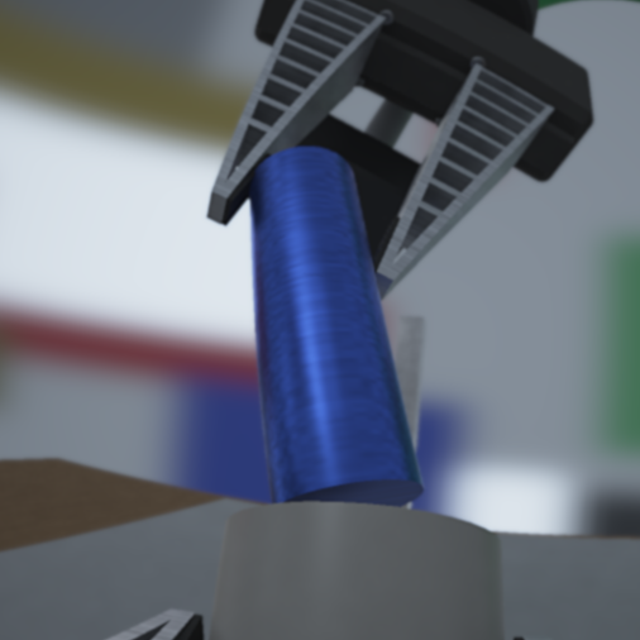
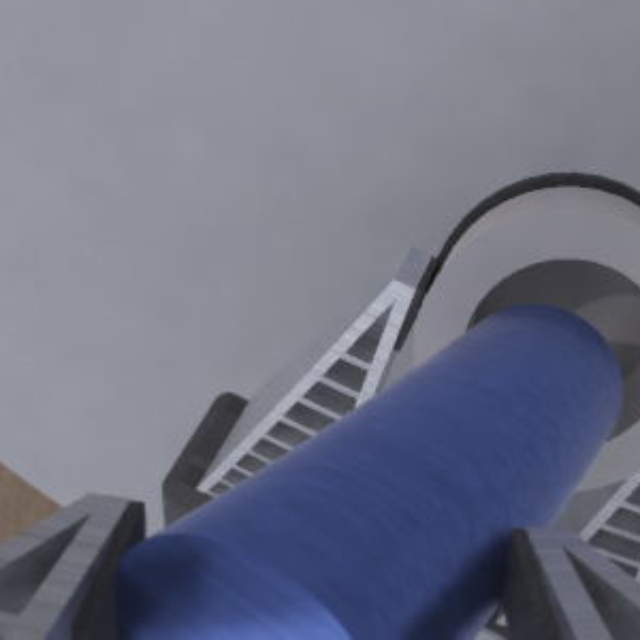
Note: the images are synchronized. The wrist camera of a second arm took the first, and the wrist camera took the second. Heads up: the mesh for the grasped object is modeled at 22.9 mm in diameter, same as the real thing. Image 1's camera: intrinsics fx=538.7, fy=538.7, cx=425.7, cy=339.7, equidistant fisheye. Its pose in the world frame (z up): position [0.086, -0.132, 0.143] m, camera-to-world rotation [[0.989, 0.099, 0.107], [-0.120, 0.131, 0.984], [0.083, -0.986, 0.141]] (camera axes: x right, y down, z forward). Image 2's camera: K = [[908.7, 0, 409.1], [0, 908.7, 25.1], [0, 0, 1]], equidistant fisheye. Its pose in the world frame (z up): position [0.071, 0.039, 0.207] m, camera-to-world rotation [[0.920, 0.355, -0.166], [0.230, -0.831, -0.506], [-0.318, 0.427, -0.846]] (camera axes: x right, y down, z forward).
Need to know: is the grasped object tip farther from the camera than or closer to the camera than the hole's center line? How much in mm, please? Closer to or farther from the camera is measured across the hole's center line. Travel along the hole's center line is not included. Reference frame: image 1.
3.3 mm closer
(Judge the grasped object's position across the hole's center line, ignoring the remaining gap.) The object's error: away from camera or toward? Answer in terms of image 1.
Toward the camera.
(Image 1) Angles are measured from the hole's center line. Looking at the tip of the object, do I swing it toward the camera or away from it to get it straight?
Toward
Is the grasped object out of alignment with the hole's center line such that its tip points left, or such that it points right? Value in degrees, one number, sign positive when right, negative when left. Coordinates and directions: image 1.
15
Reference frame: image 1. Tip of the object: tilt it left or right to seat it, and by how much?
Left by 15°
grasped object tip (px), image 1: [349, 504]
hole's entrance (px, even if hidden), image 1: [362, 547]
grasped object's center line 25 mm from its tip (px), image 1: [324, 359]
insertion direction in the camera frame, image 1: [-0.02, 0.80, -0.60]
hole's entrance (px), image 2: [565, 358]
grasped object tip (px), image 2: [537, 386]
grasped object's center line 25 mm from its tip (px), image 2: [466, 460]
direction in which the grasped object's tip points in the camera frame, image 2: [0.42, 0.04, 0.91]
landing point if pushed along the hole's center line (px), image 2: [538, 372]
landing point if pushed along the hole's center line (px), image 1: [346, 540]
